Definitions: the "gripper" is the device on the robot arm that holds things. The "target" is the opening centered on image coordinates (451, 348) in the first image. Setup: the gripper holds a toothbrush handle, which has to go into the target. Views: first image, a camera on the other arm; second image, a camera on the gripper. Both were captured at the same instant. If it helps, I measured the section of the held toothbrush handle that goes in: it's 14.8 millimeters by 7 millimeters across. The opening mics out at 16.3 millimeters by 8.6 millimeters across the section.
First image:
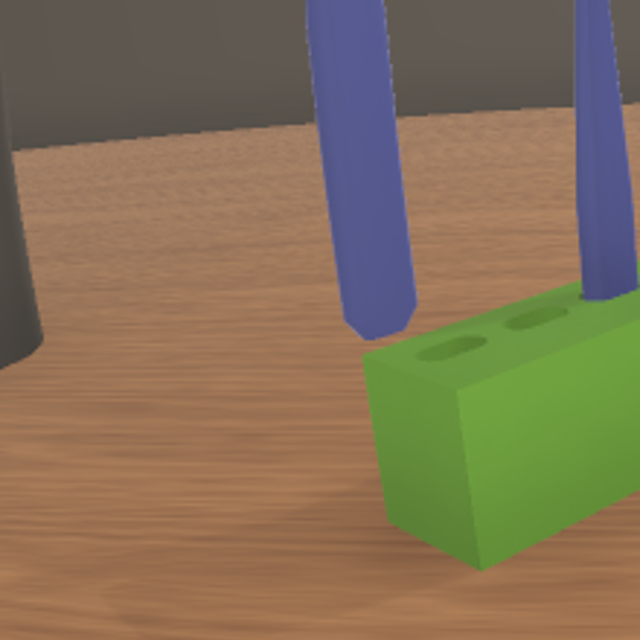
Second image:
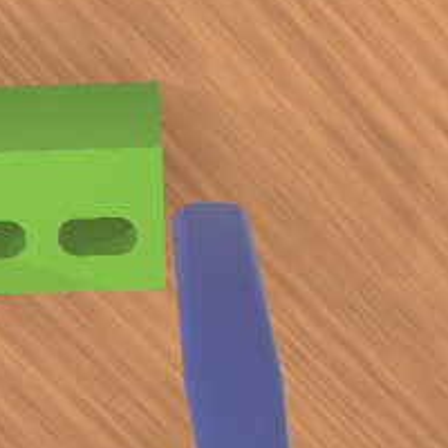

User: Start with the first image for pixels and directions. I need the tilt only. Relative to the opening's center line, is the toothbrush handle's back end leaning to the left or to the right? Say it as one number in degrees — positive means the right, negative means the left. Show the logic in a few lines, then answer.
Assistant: Leading end at x=384, y=332
50 mm back along its center line: x=349, y=52
If it were straight, that would be at x=352, y=52
The difference has a component of 3.1 px to the left
At about 5.84 px/mm, that's 3.1 / 5.84 = 0.5 mm
Its back end leans asin(0.5 / 50) = 1° that way, so its leading end points to the right
So: -1
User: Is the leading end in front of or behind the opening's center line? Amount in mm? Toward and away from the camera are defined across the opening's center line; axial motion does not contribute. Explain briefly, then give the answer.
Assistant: The first image: leading end at x=384, y=332, opening at x=451, y=348
The second image: leading end at x=208, y=211, opening at x=97, y=236
Let g be the gap along the axis, d the offset away from the first image's camera, and s the offset to the right in the first image
s ≈ -12.3 mm
In the first image it looks 4.2 mm out along the axis: 0.95 g + 0.33 d + 0.01 s = 4.2
In the second image it looks -5.8 mm out along the axis: 0.46 g + 0.78 d - 0.42 s = -5.8
Solving: g = 11.9 mm, d = -21.1 mm
So: 21.1 mm in front
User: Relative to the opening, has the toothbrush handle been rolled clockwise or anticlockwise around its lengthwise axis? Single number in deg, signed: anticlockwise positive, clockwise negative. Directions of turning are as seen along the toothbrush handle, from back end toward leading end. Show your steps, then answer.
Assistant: Across its leading end, its midline runs from x=363, y=339 to x=404, y=326
Matched to the opening, that would run from x=363, y=339 to x=404, y=325
So it's rolled about 1° clockwise
So: -1
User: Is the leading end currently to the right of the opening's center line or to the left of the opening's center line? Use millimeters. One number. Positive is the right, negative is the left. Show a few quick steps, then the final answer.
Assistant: Leading end at x=384, y=332, opening at x=451, y=348
Gap along the axis ≈ 11.8 mm
Pushed straight in, it lands at x=392, y=394
Its miss has a component of 64.0 px to the left
Scale that way ≈ 5.2 px/mm
Offset = 64.0 / 5.2 = 12.3 mm
So: -12.3
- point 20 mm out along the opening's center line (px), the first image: x=440, y=251
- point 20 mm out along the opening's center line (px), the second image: x=95, y=286
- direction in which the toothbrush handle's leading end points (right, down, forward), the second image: [0.01, -0.32, 0.95]
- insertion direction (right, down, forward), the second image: [0.01, -0.30, 0.95]
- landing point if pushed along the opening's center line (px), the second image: x=204, y=185
